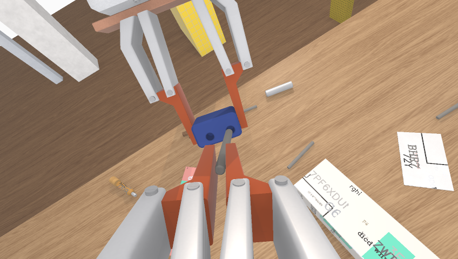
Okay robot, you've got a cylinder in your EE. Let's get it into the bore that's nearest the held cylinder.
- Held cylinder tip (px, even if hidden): (229, 131)
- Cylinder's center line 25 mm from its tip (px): (226, 143)
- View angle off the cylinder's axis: 19 degrees
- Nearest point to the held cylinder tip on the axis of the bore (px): (230, 130)
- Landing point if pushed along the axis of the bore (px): (229, 131)
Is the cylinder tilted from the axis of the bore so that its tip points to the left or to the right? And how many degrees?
5 degrees right
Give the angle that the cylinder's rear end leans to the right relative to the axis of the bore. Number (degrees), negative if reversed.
-5
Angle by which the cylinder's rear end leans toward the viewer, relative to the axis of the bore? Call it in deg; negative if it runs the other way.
0
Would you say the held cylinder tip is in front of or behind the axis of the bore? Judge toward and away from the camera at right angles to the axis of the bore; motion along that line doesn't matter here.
Behind
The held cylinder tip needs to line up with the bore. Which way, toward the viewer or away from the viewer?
Toward
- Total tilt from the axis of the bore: 5 degrees
